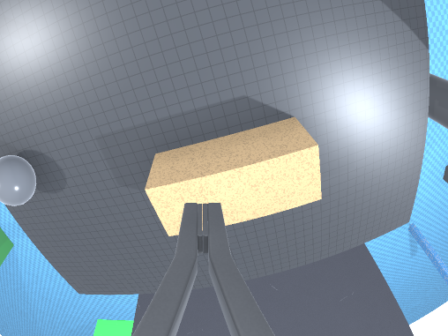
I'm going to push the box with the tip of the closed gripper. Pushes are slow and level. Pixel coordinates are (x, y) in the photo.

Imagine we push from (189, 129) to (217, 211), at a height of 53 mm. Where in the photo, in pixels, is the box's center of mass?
(234, 177)

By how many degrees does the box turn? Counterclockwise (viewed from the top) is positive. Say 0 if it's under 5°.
35
